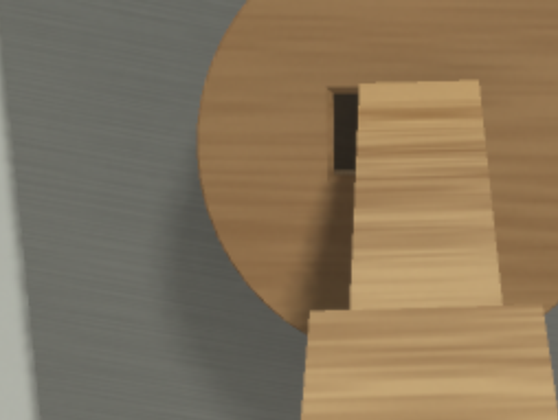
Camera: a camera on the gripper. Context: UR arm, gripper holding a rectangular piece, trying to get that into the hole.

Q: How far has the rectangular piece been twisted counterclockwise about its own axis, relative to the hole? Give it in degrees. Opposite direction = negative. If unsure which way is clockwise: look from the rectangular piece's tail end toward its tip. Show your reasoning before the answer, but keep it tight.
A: Across its tip, its midline runs from (361, 116) to (478, 113)
Matched to the hole, that would run from (361, 113) to (478, 116)
So it's rolled about 3° counterclockwise
Answer: 3
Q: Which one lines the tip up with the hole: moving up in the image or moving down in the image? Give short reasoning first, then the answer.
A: Tip at (420, 114), hole at (396, 136)
Gap along the axis ≈ 3.4 mm
Pushed straight in, it lands at (419, 112)
Its miss has a component of 23.5 px up in the image
Scale that way ≈ 6.75 px/mm
Offset = 23.5 / 6.75 = 3.5 mm
Answer: Down
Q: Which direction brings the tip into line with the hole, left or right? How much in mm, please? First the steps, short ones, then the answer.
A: Tip at (420, 114), hole at (396, 136)
Gap along the axis ≈ 3.4 mm
Pushed straight in, it lands at (419, 112)
Its miss has a component of 23.2 px right
Scale that way ≈ 6.52 px/mm
Offset = 23.2 / 6.52 = 3.6 mm
Answer: Left, 3.6 mm
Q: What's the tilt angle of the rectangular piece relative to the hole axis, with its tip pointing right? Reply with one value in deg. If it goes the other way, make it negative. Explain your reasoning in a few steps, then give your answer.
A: Tip at (420, 114)
50 mm back along its center line: (425, 294)
If it were straight, that would be at (434, 162)
The difference has a component of 8.5 px left
At about 8.27 px/mm, that's 8.5 / 8.27 = 1.0 mm
Its tail end leans asin(1.0 / 50) = 1° that way, so its tip points right
Answer: 1
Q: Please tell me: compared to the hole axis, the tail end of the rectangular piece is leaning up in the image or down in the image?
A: Down
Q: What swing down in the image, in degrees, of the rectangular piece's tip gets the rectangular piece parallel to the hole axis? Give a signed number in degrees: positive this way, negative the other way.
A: 19
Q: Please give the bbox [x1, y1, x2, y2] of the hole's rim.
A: [332, 93, 460, 177]
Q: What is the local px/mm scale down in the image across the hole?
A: 6.7
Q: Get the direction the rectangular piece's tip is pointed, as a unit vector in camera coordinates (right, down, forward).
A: [-0.03, -0.67, 0.75]
